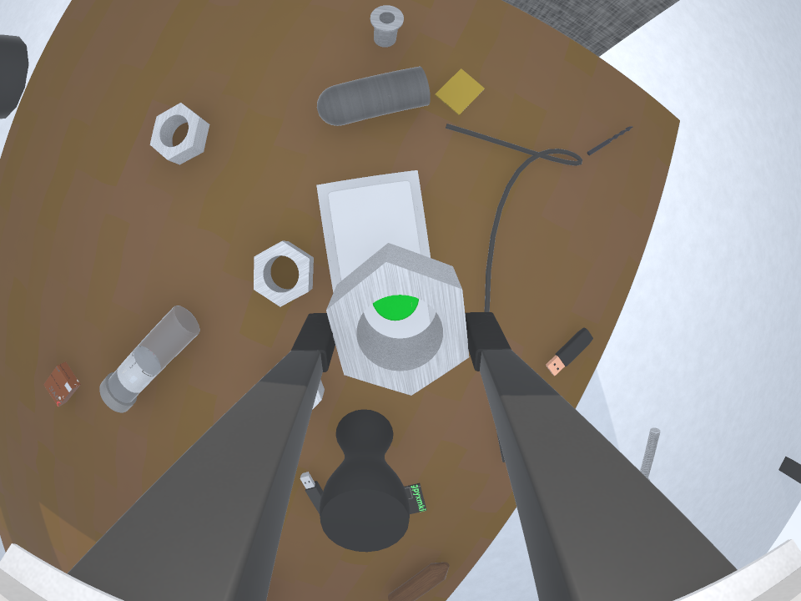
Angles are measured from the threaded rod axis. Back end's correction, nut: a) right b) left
a
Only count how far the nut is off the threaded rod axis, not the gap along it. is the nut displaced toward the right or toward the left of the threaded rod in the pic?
toward the left
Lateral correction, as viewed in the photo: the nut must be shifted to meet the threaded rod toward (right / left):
Right
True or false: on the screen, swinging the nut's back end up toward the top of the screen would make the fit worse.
False
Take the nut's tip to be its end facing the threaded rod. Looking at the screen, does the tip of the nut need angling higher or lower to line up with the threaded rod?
Lower
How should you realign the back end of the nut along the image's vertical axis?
Tilt it up
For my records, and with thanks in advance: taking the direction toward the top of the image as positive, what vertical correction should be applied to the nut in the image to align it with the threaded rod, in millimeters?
-5.4 mm
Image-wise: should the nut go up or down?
Down
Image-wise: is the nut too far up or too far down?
Too far up
